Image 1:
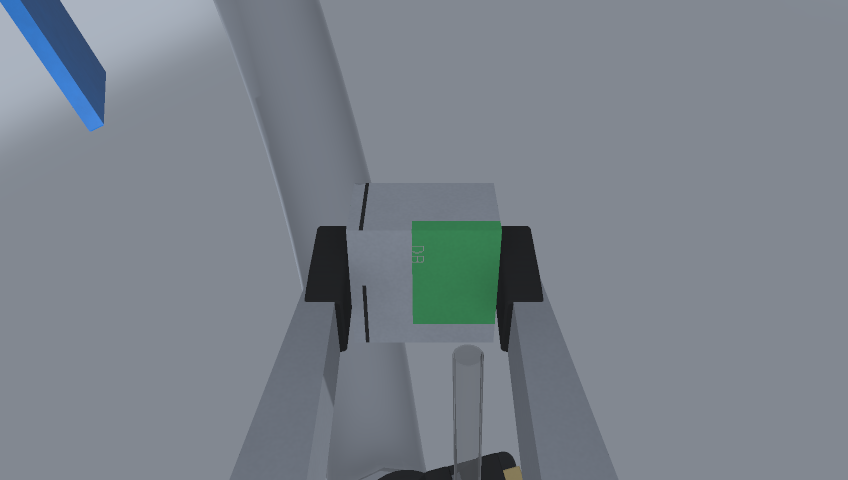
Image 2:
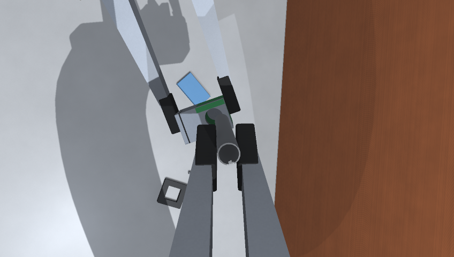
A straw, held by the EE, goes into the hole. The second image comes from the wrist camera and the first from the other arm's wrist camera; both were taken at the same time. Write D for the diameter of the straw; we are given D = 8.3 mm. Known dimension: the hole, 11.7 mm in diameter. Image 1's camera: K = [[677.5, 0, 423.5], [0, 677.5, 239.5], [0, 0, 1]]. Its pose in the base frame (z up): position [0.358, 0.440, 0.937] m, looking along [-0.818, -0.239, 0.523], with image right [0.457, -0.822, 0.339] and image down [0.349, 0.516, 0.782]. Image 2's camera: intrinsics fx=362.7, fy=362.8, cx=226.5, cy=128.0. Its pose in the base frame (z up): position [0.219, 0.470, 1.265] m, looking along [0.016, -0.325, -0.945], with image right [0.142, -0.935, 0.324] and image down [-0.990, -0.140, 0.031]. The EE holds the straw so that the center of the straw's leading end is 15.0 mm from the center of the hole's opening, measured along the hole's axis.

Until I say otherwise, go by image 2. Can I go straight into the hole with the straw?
No. Swing the straw's rear end 2° to the left, pivoting on its tip. Shift the straw 5.1 mm to the left. Then guide it straight in.
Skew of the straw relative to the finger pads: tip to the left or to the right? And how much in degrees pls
Left, 2°
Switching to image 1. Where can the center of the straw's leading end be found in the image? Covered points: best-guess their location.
(468, 355)
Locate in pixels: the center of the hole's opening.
(451, 316)
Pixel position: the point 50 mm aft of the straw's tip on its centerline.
(467, 472)
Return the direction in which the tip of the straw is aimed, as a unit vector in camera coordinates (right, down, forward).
[-0.03, -0.82, -0.57]
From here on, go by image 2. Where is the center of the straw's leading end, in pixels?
(221, 120)
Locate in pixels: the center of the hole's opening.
(214, 117)
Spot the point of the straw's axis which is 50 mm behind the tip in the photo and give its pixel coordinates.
(225, 135)
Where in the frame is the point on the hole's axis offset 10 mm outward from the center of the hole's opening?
(213, 119)
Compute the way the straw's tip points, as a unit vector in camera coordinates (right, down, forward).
[-0.04, -0.16, 0.99]
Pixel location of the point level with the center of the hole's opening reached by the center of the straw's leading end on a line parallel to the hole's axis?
(222, 117)
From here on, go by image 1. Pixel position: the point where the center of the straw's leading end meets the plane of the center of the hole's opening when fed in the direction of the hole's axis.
(470, 311)
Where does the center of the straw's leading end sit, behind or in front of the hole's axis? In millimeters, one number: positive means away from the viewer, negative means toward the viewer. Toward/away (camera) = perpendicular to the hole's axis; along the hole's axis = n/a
2.2
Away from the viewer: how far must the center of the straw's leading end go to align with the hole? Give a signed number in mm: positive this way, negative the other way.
-2.2
